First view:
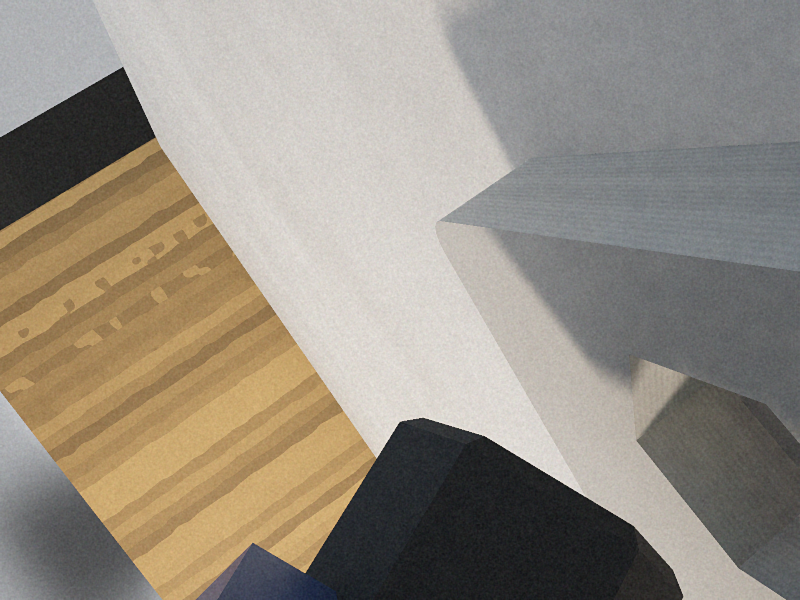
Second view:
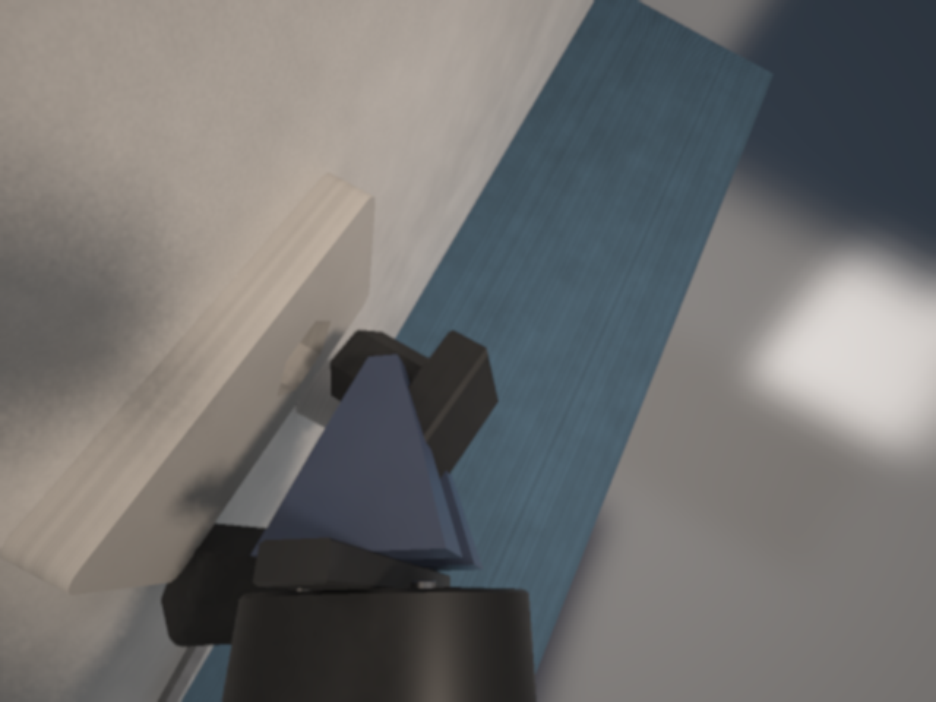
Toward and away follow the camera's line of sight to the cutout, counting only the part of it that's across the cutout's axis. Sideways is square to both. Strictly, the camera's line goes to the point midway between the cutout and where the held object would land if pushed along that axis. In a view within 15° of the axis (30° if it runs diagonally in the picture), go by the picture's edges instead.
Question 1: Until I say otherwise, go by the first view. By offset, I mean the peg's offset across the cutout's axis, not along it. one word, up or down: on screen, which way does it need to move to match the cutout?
down
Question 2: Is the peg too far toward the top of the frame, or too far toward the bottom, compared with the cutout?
Too far toward the top
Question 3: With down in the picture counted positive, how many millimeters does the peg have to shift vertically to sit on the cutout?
9.2 mm
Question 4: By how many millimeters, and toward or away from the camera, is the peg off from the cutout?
2.1 mm away from the camera.
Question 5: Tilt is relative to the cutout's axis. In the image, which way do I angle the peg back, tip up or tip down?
Tip down
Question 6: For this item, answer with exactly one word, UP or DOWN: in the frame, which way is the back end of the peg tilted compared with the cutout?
DOWN
